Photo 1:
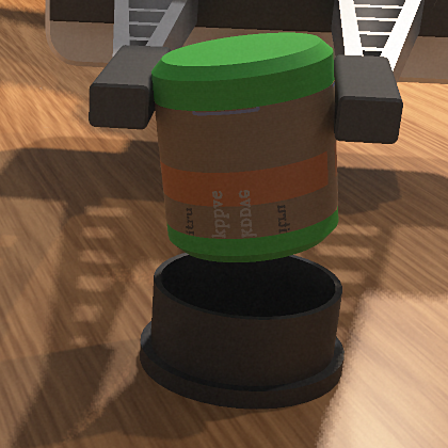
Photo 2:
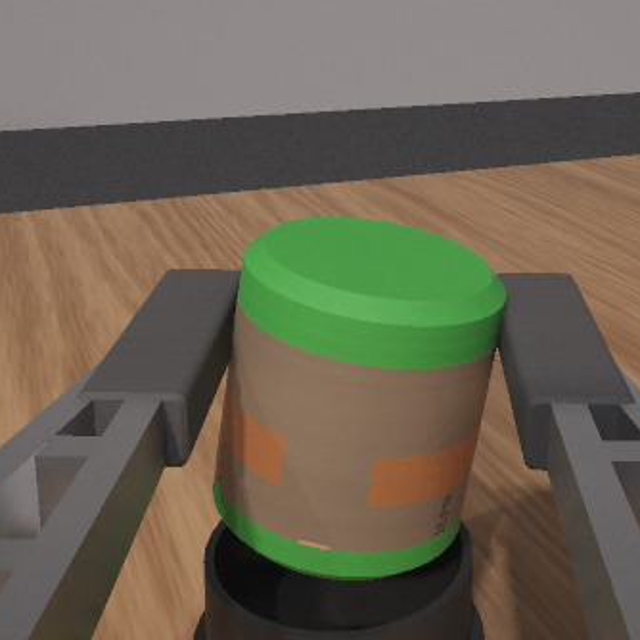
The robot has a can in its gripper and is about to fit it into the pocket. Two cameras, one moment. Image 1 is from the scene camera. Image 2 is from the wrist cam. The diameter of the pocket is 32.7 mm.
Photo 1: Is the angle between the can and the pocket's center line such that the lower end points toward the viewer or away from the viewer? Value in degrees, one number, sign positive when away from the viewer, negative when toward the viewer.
-1
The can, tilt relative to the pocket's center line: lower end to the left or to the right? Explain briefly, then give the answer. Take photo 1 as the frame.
Lower end at (252, 236)
30 mm back along its center line: (241, 74)
If it were straight, that would be at (268, 73)
The difference has a component of 26.4 px to the left
At about 5.77 px/mm, that's 26.4 / 5.77 = 4.6 mm
Its rear end leans asin(4.6 / 30) = 9° that way, so its lower end points to the right
=> Right
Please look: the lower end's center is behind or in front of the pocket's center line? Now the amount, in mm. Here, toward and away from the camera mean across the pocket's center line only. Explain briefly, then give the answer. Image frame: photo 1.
Photo 1: lower end at (252, 236), pocket at (247, 280)
Photo 2: lower end at (336, 508), pocket at (339, 545)
Let g be the gap along the axis, d the offset away from photo 1's camera, and s the offset to the right in photo 1
s ≈ 0.3 mm
In photo 1 it looks 8.3 mm out along the axis: 0.92 g + 0.38 d = 8.3
In photo 2 it looks 4.4 mm out along the axis: 0.82 g - 0.57 d + 0.03 s = 4.4
Solving: g = 7.7 mm, d = 3.3 mm
=> 3.3 mm behind
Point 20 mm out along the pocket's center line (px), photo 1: (256, 177)
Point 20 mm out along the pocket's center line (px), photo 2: (339, 407)
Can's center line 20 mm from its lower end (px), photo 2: (360, 365)
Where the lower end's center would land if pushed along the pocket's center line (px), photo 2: (336, 561)
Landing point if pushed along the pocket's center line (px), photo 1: (249, 274)
